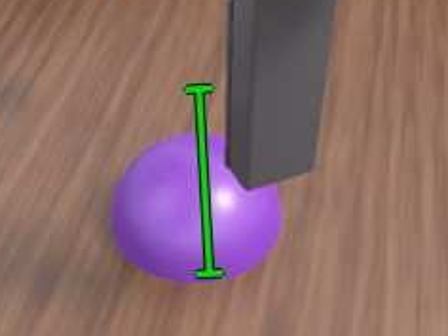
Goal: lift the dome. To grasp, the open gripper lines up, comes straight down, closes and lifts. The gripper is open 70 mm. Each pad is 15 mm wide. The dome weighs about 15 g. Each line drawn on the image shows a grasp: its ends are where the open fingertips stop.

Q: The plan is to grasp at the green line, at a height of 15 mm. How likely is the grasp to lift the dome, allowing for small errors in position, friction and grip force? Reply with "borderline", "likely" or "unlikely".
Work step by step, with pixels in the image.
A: Open fingertips: [198, 88] and [209, 273]
Way in: clear.
The fingers overlap it by 8 mm from their tips.
They meet a corner or a slope.
That's too steep for friction to hold.
Answer: unlikely
